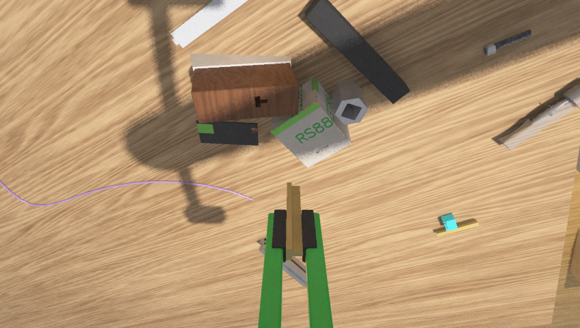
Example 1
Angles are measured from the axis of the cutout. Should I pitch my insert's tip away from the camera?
No.
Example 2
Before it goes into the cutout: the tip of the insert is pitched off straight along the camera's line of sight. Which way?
Away from the lens
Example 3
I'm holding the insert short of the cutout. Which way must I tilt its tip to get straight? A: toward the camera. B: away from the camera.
A
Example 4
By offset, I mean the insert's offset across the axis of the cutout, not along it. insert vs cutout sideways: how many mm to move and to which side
7.3 mm, left
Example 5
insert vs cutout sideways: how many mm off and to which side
7.3 mm, right
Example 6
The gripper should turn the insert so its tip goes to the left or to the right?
So the tip goes to the left.
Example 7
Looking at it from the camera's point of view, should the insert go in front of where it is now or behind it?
front
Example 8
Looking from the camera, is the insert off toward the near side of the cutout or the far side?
Far side
